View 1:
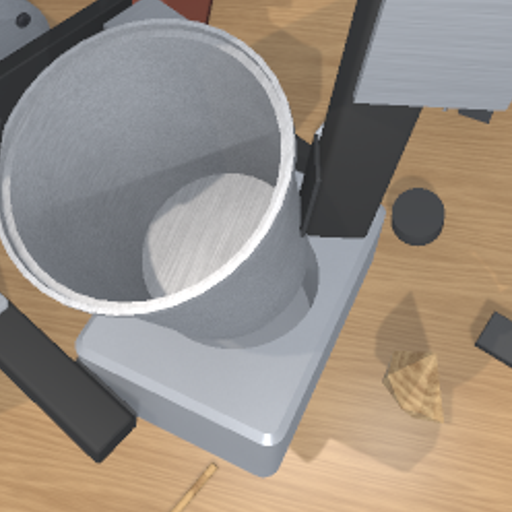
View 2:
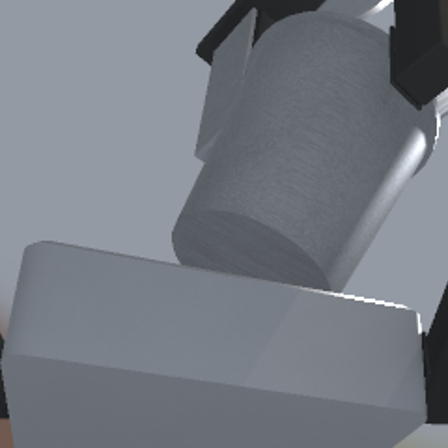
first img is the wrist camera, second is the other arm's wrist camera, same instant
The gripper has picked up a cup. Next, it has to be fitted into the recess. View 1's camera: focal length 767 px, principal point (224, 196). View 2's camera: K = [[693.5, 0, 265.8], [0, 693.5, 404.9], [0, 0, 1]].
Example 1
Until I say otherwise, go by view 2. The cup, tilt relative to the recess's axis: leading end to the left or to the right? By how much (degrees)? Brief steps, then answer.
Leading end at (250, 274)
50 mm back along its center line: (329, 126)
If it were straight, that would be at (258, 115)
The difference has a component of 71.5 px to the right
At about 3.8 px/mm, that's 71.5 / 3.8 = 18.8 mm
Its rear end leans asin(18.8 / 50) = 22° that way, so its leading end points to the left
Answer: left, 22 degrees
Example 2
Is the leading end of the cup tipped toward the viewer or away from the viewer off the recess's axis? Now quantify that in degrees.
away, 2 degrees
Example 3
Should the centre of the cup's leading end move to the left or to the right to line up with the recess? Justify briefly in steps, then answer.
Leading end at (250, 274), recess at (217, 336)
Gap along the axis ≈ 18.1 mm
Pushed straight in, it lands at (247, 342)
Its miss has a component of 30.3 px to the right
Scale that way ≈ 4.5 px/mm
Offset = 30.3 / 4.5 = 6.7 mm
Answer: left
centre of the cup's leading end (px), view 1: (222, 252)
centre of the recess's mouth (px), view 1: (232, 270)
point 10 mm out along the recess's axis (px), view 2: (220, 298)
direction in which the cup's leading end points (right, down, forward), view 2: [-0.41, 0.84, -0.37]
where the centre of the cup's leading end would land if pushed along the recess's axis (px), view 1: (221, 291)
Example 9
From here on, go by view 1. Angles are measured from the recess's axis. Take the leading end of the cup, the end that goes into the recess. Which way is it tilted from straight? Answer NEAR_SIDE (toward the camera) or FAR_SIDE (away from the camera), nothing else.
FAR_SIDE
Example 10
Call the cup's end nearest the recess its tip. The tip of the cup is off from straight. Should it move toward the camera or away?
toward
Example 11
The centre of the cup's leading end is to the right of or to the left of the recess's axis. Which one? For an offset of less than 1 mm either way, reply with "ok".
left
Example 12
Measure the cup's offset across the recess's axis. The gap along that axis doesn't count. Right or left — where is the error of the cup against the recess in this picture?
Left
